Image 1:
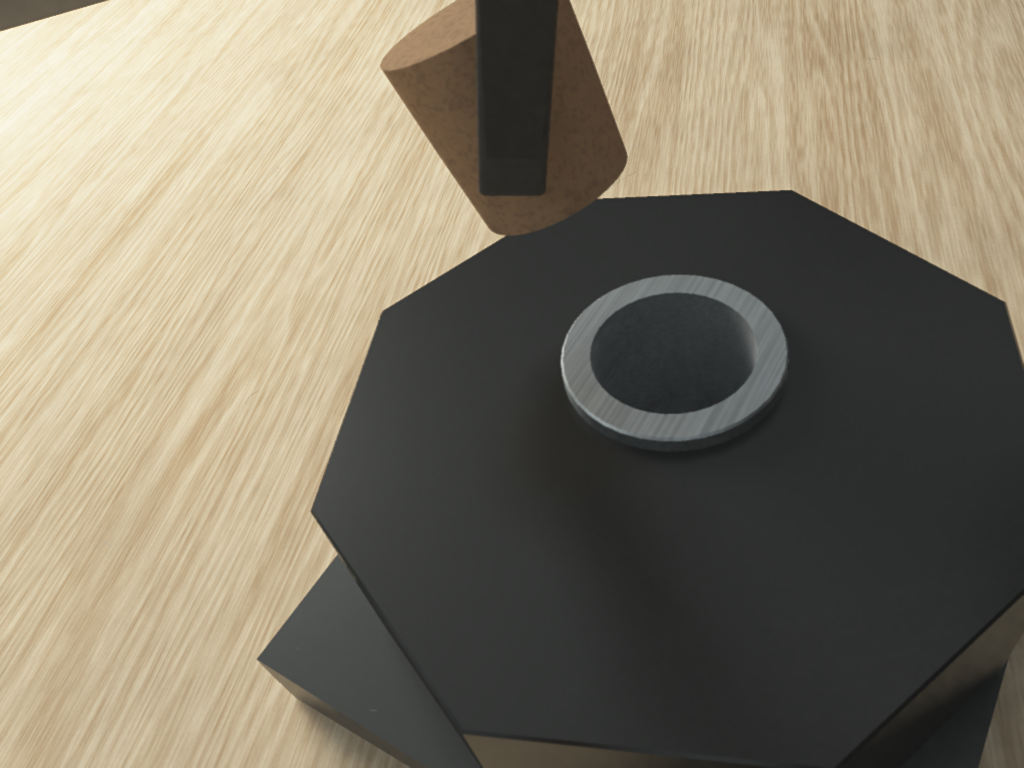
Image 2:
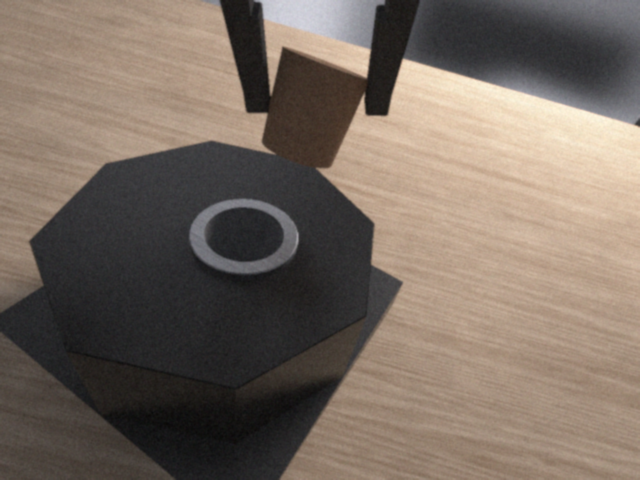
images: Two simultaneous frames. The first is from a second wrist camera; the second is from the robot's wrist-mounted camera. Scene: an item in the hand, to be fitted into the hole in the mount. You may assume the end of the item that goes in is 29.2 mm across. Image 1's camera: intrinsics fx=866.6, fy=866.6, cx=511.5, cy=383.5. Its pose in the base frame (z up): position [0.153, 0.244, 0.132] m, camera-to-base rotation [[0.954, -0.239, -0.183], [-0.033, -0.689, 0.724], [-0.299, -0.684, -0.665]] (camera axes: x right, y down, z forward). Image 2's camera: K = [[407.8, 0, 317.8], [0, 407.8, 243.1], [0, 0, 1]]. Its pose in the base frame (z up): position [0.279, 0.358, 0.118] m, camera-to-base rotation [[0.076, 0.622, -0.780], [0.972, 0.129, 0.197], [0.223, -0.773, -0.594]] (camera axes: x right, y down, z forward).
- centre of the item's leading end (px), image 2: (297, 152)
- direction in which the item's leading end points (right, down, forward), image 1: [0.46, 0.72, 0.52]
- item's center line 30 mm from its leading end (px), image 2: (325, 69)

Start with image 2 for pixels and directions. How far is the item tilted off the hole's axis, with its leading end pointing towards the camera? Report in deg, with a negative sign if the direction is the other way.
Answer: 17

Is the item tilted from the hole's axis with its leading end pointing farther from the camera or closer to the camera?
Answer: closer
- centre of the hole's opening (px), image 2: (244, 232)
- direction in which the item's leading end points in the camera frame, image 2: [-0.33, 0.84, 0.42]
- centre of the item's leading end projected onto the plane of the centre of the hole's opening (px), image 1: (574, 299)
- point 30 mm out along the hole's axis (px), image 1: (664, 219)
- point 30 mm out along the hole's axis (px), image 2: (246, 167)

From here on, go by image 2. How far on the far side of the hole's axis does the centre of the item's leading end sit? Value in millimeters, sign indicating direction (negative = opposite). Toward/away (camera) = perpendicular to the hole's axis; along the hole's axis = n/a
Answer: 17

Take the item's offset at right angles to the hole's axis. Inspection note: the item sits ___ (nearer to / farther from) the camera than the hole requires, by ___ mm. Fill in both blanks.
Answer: Farther from, 17 mm

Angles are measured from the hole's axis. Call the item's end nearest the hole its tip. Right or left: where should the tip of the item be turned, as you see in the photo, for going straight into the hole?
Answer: right
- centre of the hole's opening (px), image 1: (671, 349)
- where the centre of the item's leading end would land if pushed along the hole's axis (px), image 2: (290, 208)
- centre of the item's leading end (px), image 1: (555, 187)
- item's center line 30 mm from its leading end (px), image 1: (471, 26)

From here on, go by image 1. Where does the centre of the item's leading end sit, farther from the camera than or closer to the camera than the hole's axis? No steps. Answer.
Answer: farther

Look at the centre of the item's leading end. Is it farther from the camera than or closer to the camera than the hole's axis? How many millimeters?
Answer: farther, 16 mm
